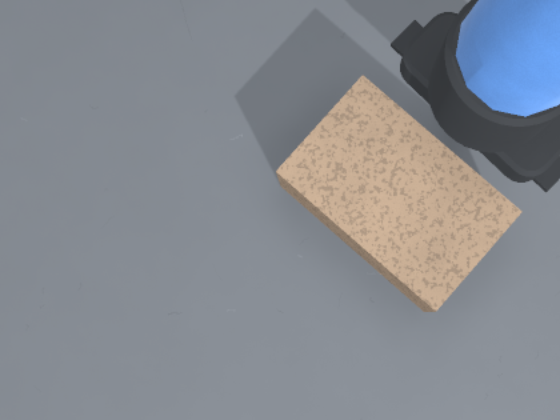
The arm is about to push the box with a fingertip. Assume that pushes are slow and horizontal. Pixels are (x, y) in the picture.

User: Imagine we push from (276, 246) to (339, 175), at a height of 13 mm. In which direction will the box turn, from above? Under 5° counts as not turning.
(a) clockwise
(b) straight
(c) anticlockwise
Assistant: a
